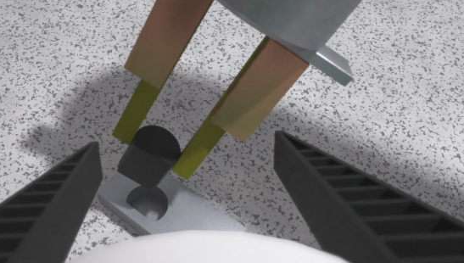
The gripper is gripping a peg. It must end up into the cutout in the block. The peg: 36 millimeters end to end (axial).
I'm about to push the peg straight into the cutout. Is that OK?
Not yet. Swing the peg's top 20.5° left, pivoting on its bottom. Turn it 16.7° clockwise, as seen from its top. Move the peg 5.2 mm right and 8.1 mm closer to the camera. Then slide it straight in.
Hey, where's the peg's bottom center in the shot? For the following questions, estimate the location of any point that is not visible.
(139, 172)
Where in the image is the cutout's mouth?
(147, 203)
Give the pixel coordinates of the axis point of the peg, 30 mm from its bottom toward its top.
(154, 150)
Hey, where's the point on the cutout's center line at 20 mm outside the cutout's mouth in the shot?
(147, 191)
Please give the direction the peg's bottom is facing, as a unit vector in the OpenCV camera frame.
[-0.39, 0.43, 0.81]
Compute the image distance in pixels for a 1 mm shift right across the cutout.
1.3
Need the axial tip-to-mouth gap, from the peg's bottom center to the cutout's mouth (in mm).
32.7 mm
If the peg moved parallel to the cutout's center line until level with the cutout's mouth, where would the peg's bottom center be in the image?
(140, 194)
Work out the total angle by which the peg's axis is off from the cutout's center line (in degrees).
20.6°
